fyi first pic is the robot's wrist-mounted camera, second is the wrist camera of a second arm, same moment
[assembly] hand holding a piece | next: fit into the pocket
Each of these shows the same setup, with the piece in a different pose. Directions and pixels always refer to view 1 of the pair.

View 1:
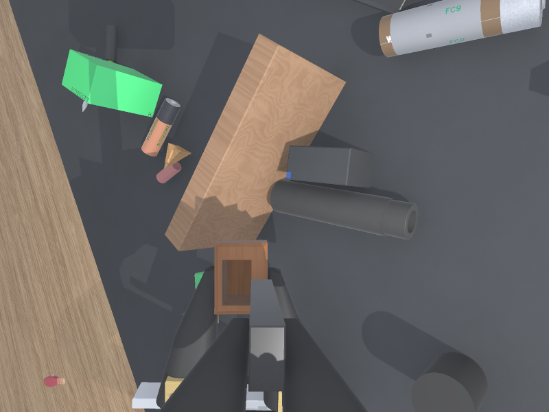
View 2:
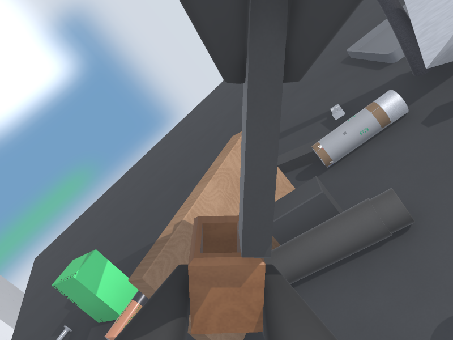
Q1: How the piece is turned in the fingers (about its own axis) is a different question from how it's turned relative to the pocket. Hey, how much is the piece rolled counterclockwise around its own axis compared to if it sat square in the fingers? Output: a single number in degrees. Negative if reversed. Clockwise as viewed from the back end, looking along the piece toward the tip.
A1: 0
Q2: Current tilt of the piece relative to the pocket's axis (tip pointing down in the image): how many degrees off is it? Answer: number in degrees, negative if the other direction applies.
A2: 0
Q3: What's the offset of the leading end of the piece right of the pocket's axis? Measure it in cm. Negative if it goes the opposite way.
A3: +1.23
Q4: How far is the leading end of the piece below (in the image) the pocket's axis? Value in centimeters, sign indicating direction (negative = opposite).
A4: +0.73
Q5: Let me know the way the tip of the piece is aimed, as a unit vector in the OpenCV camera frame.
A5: [-0.05, 0.04, 1.00]

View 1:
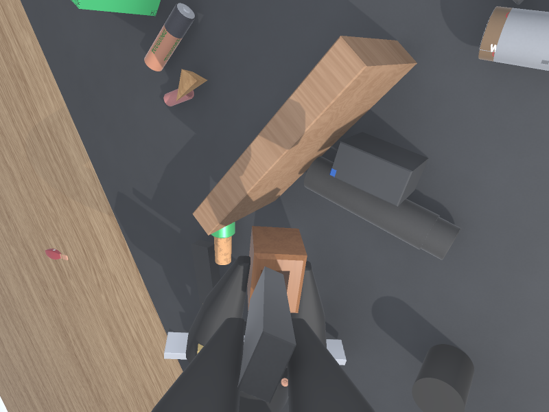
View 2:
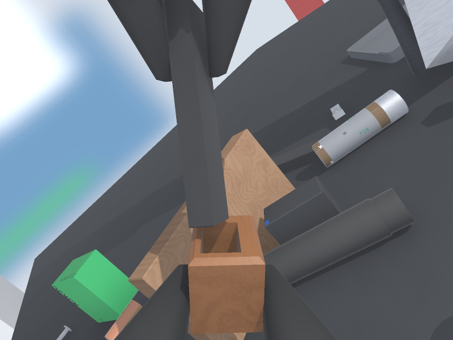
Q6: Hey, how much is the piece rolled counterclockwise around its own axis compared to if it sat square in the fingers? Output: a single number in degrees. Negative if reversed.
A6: -23
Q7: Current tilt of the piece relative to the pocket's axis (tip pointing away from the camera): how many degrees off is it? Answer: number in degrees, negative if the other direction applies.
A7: +21
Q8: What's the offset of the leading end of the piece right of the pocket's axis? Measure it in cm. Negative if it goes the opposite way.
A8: -0.31
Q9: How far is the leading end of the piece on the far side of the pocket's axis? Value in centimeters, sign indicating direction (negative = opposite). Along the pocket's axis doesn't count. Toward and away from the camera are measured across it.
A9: -0.48
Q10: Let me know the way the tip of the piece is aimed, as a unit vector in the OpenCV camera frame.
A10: [-0.02, -0.05, 1.00]

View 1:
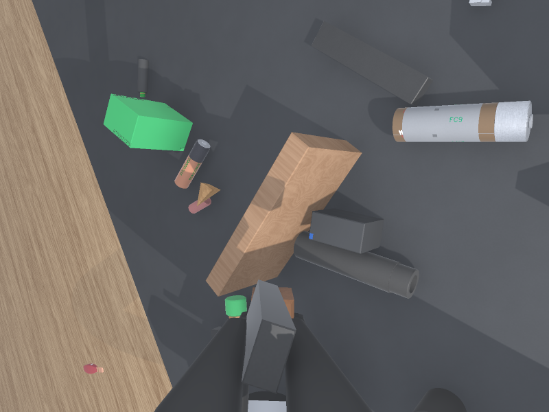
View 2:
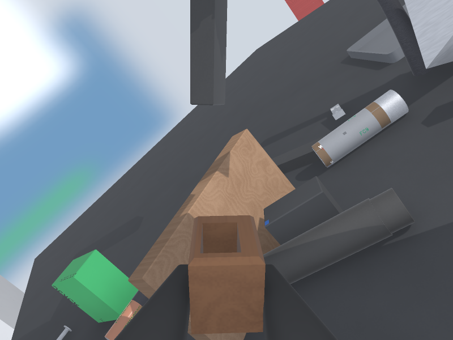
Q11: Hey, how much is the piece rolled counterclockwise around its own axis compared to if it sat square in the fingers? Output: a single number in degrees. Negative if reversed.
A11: -17
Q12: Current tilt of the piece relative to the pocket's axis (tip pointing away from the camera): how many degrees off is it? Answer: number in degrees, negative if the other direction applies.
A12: +6
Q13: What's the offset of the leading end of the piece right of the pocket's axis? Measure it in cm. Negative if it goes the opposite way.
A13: -0.39
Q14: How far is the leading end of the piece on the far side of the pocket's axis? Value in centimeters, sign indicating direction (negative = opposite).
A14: -3.40
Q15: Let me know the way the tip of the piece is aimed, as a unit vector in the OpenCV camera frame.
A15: [-0.05, 0.06, 1.00]

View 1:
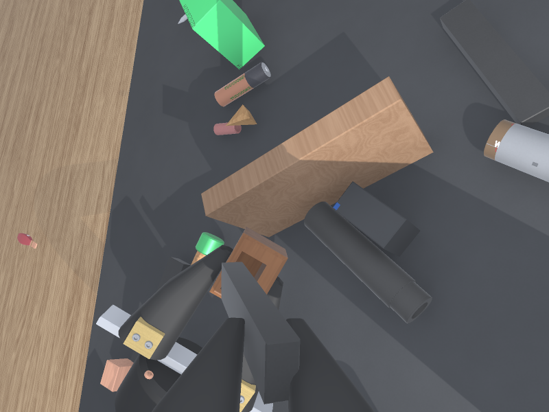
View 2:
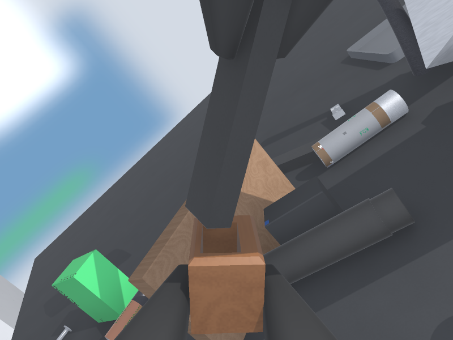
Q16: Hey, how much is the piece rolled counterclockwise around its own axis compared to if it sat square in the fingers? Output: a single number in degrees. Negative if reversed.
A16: 0
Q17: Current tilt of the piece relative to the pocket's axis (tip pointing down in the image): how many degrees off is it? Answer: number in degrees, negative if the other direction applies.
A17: -4
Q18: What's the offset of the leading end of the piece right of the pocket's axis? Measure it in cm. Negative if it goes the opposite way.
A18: -0.53
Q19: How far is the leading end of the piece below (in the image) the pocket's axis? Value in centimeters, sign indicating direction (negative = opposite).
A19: -0.07
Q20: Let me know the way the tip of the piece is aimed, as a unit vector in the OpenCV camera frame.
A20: [-0.27, -0.11, 0.96]

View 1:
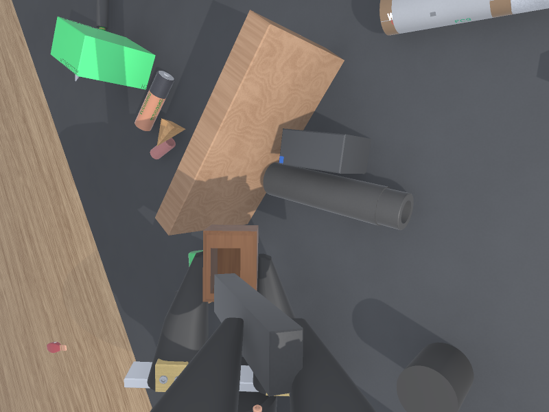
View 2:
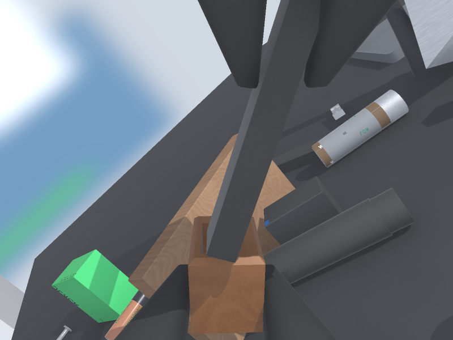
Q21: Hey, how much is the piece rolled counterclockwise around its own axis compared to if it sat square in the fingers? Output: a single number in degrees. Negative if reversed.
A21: 0
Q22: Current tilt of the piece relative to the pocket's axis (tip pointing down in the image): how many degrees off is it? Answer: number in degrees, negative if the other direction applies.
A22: +2
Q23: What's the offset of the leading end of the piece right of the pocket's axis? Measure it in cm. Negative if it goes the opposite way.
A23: -0.04
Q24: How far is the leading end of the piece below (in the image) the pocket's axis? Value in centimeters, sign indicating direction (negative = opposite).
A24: +1.01
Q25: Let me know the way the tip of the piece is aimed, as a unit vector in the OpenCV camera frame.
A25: [-0.32, -0.01, 0.95]

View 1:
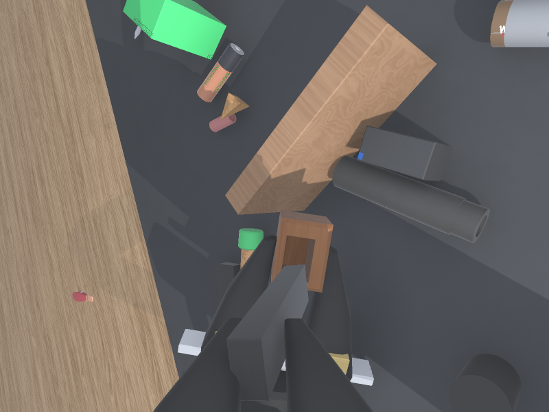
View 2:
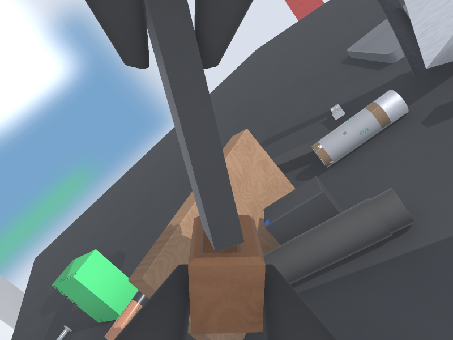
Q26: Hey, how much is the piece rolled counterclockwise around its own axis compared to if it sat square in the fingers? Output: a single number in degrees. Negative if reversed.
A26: +7
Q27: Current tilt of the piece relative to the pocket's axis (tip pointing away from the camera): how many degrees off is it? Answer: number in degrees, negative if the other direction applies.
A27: +4
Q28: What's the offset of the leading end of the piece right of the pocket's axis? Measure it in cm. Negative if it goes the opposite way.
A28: -0.28
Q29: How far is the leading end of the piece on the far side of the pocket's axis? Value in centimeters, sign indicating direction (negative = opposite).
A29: +1.01
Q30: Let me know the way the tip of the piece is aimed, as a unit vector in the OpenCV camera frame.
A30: [0.21, -0.09, 0.97]
